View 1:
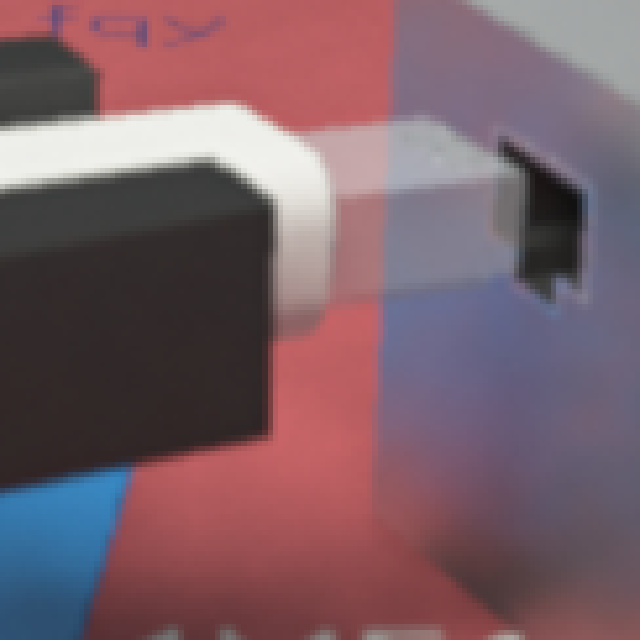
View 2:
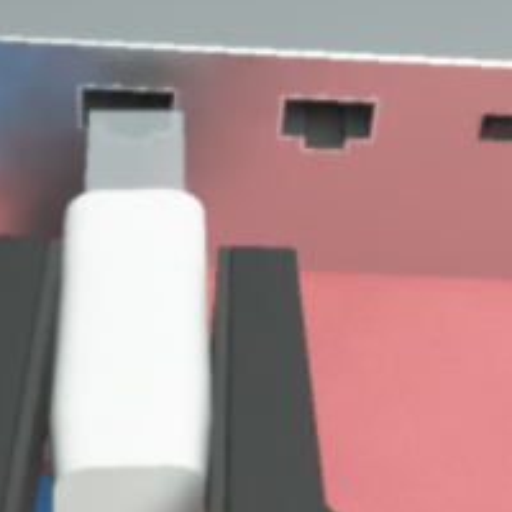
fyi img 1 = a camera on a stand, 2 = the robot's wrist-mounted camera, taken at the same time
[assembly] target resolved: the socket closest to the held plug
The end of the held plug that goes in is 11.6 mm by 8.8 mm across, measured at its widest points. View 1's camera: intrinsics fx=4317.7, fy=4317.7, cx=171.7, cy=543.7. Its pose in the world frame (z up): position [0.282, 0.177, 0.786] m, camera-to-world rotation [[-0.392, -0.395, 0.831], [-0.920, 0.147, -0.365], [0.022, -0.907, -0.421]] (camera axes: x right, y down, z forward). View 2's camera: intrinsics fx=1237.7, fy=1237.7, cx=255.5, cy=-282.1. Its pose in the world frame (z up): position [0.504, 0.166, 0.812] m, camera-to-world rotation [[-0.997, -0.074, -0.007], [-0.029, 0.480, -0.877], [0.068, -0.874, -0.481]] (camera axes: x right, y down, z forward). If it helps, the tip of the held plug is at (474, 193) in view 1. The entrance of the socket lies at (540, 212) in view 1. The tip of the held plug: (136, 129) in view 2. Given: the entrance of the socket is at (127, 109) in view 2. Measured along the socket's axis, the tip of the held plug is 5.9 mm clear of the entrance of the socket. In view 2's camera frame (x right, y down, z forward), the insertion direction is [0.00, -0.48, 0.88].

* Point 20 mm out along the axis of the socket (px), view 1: (265, 253)
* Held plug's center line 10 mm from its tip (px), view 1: (341, 210)
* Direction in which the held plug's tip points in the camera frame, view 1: [0.87, -0.15, 0.46]
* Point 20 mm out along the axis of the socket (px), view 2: (111, 238)
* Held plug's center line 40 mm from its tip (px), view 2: (130, 433)
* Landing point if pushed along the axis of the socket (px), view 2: (139, 95)
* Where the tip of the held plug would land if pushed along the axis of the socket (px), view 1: (554, 181)

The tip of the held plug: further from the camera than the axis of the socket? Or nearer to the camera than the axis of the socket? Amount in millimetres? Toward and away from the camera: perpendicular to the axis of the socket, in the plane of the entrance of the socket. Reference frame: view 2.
Nearer, 3 mm

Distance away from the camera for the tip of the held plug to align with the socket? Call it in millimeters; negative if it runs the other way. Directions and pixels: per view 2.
+3

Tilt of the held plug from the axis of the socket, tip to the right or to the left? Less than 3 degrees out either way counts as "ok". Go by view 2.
Left

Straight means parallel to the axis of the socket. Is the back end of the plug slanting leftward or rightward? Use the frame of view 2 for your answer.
It slants rightward.

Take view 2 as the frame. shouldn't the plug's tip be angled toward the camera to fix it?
yes

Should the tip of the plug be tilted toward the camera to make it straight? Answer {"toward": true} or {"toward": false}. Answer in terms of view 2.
{"toward": true}

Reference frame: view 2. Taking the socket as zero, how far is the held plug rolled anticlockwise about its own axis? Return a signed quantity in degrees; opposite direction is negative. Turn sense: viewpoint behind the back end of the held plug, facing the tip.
0

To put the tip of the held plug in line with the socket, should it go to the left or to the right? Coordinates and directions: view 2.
Left

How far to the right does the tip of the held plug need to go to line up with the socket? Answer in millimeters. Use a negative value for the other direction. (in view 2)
-1

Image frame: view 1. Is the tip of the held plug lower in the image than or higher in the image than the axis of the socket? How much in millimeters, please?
Higher, 2 mm

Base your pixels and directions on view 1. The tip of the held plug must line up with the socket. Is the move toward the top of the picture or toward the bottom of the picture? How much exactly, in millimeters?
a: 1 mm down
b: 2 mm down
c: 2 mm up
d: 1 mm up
b

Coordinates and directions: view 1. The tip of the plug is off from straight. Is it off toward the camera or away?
away

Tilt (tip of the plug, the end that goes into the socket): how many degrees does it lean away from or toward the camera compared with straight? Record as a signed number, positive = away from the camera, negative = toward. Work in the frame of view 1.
5°
